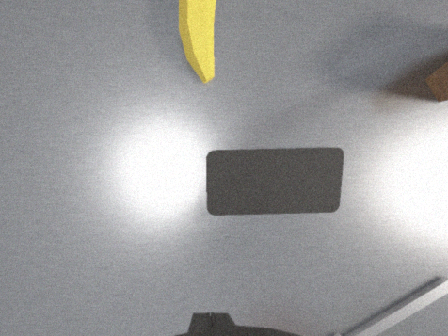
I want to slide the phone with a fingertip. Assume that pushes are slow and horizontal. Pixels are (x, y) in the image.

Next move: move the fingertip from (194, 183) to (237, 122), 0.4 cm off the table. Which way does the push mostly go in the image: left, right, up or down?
up

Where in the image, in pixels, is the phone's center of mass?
(273, 181)

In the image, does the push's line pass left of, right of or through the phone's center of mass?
Left of it

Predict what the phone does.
It slides, and turns clockwise by about 30° (seen from above).
